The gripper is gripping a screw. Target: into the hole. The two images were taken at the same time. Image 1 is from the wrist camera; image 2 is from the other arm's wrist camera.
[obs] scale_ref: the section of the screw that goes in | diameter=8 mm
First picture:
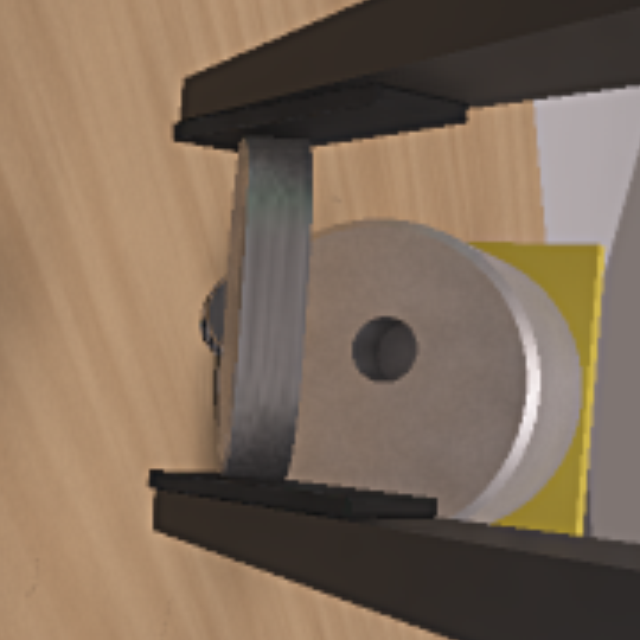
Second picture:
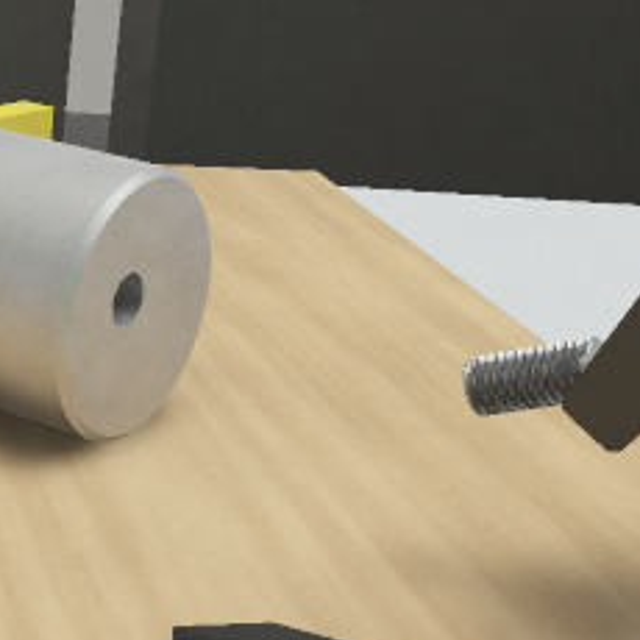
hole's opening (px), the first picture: [384, 349]
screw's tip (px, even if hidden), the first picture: [242, 321]
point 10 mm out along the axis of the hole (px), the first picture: [361, 345]
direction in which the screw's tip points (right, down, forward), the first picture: [0.08, -0.06, 0.99]
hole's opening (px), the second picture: [128, 300]
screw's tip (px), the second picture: [475, 387]
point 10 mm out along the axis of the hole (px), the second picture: [187, 317]
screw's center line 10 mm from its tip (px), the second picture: [550, 375]
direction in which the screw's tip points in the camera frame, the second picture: [-0.78, 0.14, 0.61]
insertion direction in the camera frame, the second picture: [-0.81, -0.27, 0.52]
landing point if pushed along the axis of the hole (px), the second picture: [128, 291]
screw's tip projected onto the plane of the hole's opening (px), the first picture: [395, 349]
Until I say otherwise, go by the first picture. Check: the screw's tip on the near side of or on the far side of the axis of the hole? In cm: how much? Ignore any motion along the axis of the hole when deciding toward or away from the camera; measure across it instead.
near side, 0.1 cm
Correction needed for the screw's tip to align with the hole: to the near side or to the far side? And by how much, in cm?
far side, 0.1 cm
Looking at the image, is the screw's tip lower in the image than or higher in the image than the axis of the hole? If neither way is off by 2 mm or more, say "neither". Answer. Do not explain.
neither
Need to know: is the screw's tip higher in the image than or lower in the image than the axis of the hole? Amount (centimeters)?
0.0 cm
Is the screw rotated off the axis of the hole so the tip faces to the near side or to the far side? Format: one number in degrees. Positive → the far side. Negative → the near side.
24
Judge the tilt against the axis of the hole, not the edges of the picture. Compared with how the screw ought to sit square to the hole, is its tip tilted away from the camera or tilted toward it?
Away from the camera
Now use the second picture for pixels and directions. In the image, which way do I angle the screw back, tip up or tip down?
Tip up
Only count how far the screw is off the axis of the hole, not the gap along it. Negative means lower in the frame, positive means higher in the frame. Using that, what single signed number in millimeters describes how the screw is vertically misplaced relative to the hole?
+1 mm
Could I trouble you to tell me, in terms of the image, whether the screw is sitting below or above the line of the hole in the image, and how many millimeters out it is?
Above, 1 mm
